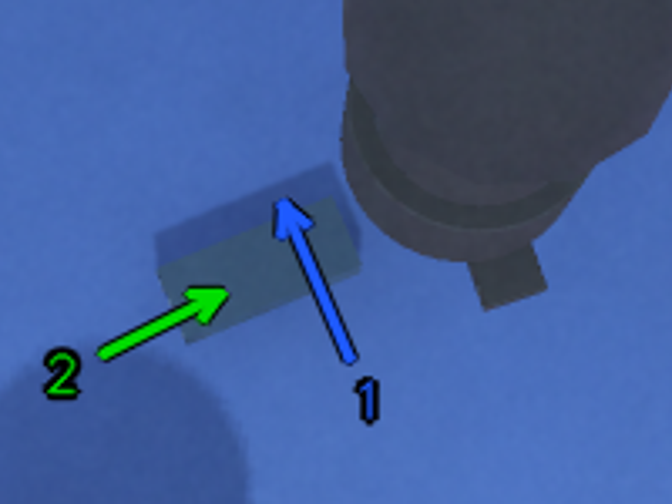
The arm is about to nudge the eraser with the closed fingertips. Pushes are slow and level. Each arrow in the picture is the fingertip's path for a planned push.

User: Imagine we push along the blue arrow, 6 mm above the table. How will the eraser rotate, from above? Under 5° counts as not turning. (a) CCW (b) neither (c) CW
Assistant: a
